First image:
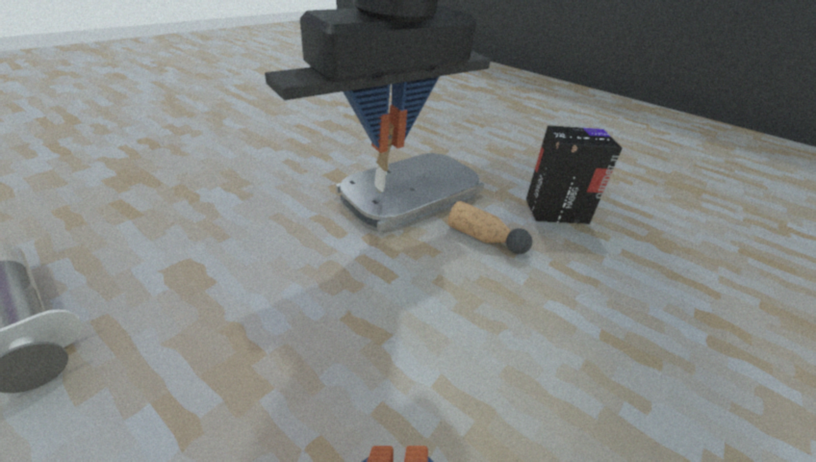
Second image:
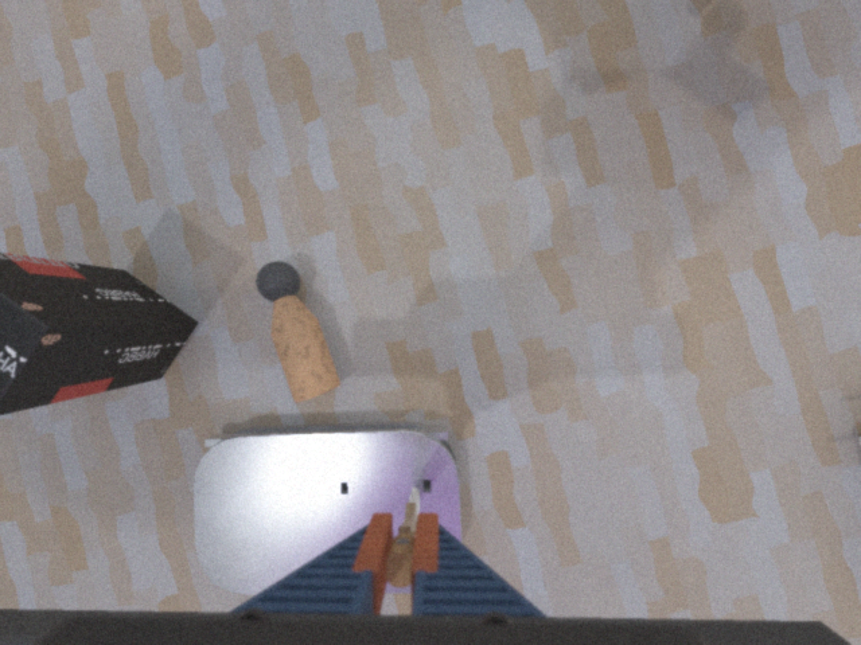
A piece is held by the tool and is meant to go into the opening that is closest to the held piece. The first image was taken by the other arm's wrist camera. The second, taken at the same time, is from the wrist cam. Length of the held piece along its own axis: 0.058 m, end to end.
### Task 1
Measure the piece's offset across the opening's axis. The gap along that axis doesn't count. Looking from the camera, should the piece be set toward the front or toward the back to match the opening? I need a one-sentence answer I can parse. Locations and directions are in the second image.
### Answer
It should be set toward the front.

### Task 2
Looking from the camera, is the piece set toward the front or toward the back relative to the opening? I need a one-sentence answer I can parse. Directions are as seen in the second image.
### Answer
It is set toward the back.

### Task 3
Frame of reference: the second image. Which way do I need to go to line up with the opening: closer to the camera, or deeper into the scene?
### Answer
Closer to the camera.

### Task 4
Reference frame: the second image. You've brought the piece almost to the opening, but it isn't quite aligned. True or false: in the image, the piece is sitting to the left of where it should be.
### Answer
True

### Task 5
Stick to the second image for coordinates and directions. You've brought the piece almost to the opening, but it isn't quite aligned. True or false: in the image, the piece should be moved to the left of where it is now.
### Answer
False

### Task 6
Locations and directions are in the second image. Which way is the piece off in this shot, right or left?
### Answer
It's off to the left.

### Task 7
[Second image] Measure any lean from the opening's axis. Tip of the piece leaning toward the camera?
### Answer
No

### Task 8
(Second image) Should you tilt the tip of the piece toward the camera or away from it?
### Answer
toward
